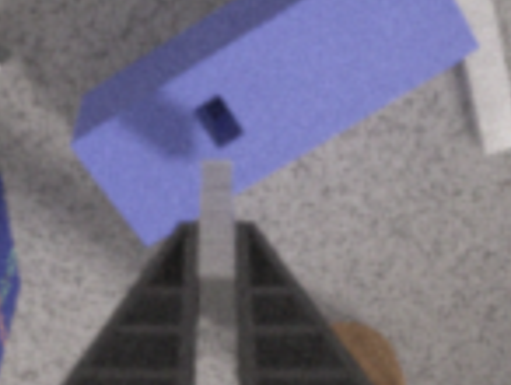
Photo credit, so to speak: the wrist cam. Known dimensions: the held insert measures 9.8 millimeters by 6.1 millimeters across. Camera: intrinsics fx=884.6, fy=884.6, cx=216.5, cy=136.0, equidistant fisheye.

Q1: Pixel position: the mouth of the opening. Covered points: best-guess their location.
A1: (218, 122)
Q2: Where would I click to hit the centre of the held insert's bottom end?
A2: (216, 180)
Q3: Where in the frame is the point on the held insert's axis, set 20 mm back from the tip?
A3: (216, 226)
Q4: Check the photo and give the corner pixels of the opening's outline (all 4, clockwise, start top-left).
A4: (190, 110), (219, 92), (246, 133), (218, 150)
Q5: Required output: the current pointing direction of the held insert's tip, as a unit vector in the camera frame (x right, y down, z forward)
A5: [0.00, -0.37, 0.93]
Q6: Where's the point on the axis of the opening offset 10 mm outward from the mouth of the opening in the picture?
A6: (221, 140)
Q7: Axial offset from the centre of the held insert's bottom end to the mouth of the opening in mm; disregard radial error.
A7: 8.2 mm
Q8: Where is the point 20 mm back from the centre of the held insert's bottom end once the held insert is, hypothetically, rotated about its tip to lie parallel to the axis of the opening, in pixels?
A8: (222, 227)
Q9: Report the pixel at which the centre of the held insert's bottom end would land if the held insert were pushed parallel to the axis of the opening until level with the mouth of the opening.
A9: (214, 163)
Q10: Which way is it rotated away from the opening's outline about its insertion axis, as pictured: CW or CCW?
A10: CW
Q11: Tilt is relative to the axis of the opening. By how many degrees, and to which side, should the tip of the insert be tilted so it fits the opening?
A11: 3° to the left
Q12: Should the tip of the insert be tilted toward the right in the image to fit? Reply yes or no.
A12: no
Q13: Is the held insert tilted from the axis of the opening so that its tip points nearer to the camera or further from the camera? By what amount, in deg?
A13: 1° further
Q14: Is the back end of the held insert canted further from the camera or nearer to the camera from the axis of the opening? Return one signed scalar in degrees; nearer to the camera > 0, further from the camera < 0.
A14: 1
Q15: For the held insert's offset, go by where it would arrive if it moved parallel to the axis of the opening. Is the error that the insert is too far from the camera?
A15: Yes
